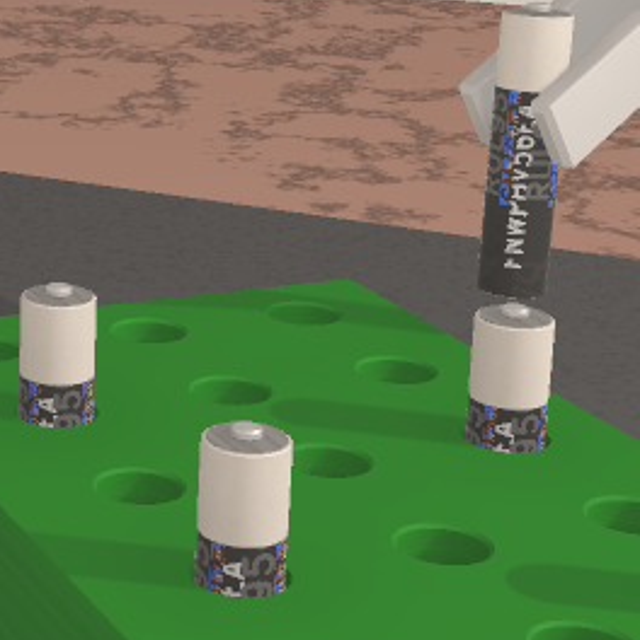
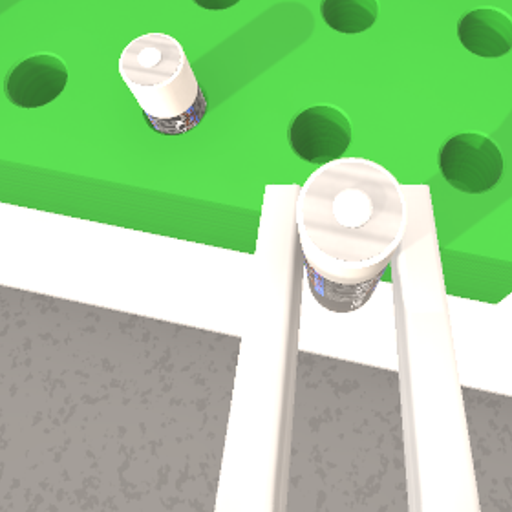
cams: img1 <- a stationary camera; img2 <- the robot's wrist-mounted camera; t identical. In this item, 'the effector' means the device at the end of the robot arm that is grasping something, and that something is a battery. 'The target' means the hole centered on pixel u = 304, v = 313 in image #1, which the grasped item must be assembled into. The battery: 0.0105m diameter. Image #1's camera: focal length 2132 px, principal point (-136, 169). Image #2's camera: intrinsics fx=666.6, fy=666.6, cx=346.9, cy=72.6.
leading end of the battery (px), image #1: (510, 290)
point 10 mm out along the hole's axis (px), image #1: (307, 254)
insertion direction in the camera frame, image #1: [0.00, 0.97, 0.26]
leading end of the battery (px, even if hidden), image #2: (342, 277)
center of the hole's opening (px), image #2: (472, 160)
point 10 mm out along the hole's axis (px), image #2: (482, 139)
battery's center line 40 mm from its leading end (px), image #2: (350, 219)
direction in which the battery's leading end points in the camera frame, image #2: [-0.03, 0.42, 0.91]
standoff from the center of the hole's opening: 7.0 mm
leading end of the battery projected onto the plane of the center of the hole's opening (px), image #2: (342, 285)
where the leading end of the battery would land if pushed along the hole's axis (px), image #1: (507, 332)
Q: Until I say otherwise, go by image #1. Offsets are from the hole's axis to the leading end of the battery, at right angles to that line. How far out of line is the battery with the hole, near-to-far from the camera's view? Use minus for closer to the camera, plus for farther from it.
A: -1.3 mm
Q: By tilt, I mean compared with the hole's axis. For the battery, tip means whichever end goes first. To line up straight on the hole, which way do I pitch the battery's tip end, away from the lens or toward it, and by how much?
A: Away from the lens, 3°
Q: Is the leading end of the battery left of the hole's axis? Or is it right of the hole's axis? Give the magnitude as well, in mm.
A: right, 31.4 mm
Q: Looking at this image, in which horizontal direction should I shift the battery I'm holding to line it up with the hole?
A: To the left.
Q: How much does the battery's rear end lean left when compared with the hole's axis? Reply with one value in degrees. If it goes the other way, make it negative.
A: -1
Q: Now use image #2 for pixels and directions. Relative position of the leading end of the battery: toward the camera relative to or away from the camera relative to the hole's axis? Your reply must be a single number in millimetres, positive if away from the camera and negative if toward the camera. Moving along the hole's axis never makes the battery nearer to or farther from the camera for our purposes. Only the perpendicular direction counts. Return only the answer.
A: -27.8
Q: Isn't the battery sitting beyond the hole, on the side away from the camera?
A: No
